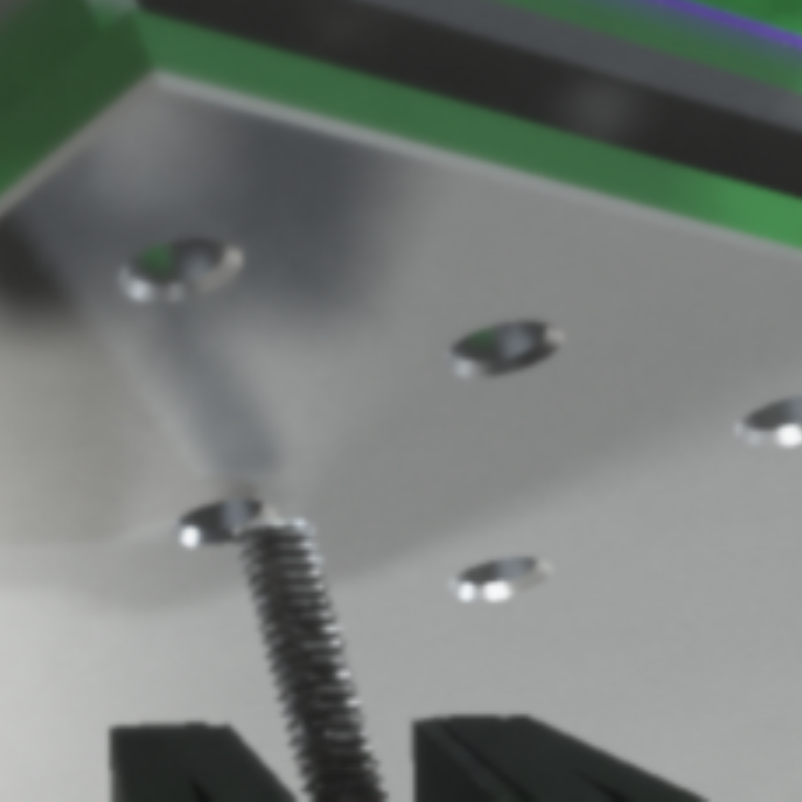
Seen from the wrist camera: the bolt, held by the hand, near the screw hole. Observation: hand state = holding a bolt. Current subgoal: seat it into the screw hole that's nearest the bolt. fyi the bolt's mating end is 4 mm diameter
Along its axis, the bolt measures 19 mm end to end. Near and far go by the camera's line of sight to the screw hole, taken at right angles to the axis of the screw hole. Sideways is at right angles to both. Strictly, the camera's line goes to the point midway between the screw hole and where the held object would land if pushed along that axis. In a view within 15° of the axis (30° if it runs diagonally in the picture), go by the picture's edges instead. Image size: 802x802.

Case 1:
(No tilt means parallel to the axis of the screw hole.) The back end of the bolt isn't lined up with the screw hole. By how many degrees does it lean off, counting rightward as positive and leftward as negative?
-6°
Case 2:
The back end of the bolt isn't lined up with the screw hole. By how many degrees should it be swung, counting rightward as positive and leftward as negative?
+6°
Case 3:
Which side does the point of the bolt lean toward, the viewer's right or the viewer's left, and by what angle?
The viewer's right, 6°
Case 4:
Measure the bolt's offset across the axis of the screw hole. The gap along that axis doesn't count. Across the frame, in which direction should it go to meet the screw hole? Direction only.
left
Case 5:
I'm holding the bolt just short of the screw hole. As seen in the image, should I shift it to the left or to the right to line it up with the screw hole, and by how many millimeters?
To the left, 2 mm
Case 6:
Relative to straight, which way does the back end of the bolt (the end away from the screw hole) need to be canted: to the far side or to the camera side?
Camera side
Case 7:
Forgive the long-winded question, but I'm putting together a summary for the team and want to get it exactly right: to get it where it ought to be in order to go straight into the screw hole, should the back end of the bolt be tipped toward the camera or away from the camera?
Toward
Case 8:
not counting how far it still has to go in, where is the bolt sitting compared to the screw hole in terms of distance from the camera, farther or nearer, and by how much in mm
nearer, 2 mm
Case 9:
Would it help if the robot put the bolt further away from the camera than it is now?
Yes
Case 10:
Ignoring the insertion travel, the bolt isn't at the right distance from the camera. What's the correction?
Move it farther from the camera.
